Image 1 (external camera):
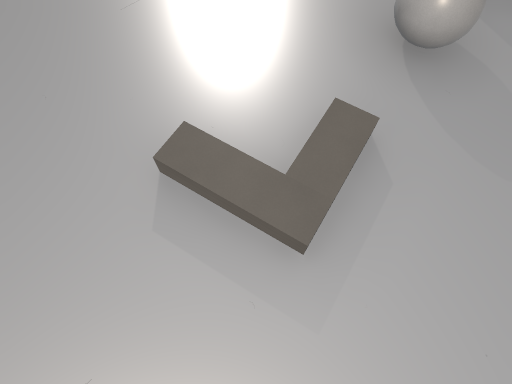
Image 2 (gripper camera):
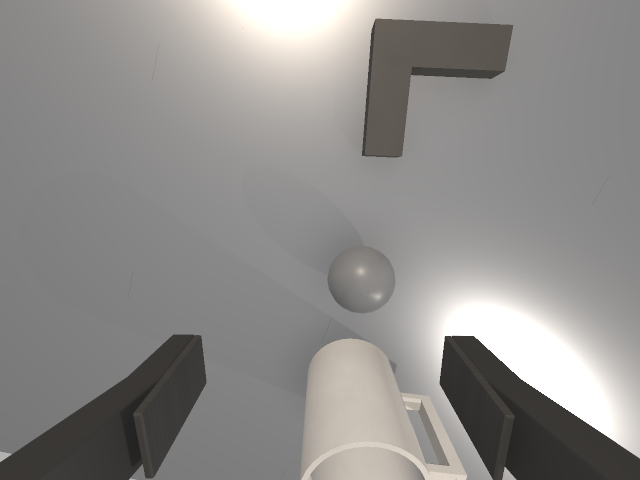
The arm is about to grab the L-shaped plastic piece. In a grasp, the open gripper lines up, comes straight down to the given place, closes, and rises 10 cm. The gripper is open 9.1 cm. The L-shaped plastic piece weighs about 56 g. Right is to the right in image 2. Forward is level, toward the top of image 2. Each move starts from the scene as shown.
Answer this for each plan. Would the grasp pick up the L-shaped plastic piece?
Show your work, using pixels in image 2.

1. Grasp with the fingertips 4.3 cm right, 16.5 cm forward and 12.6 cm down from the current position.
Open fingertips: [318, 32] and [450, 31]
Their height above the table: 0.5 cm
Way in: a finger hits the L-shaped plastic piece at [460, 23].
Answer: No

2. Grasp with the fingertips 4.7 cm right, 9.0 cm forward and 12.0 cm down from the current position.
Open fingertips: [325, 144] and [449, 144]
Their height above the table: 1.1 cm
Way in: clear.
The fingers overlap it by 0.5 cm from their tips.
Width at the pads: 2.6 cm
Once gripped, the pads press on it head-on.
Weight: about 56 g
Center of mass: [415, 76], 5.0 cm horizontally from the middle of where it's gripped
The pads can hold that.
Answer: Yes

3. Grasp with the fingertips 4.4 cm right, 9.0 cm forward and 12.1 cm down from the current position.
Open fingertips: [320, 144] and [445, 144]
Their height above the table: 1.1 cm
Way in: clear.
The fingers overlap it by 0.5 cm from their tips.
Width at the pads: 2.7 cm
Once gripped, the pads press on it head-on.
Weight: about 56 g
Center of mass: [415, 76], 5.0 cm horizontally from the middle of where it's gripped
The pads can hold that.
Answer: Yes

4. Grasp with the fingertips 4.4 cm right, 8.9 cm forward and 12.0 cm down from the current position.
Open fingertips: [320, 147] and [445, 146]
Their height above the table: 1.1 cm
Way in: clear.
The fingers overlap it by 0.4 cm from their tips.
Width at the pads: 2.7 cm
Once gripped, the pads press on it head-on.
Weight: about 56 g
Center of mass: [415, 76], 5.1 cm horizontally from the middle of where it's gripped
The pads can hold that.
Answer: Yes

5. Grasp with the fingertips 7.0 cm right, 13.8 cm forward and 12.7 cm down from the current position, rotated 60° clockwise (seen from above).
Open fingertips: [392, 12] and [446, 134]
Their height above the table: 0.5 cm
Way in: clear.
The fingers overlap it by 1.1 cm from their tips.
Width at the pads: 3.6 cm
Once gripped, the pads press on it about 15° from head-on.
Weight: about 56 g
Center of mass: [415, 76], 1.6 cm horizontally from the middle of where it's gripped
The pads can hold that.
Answer: Yes
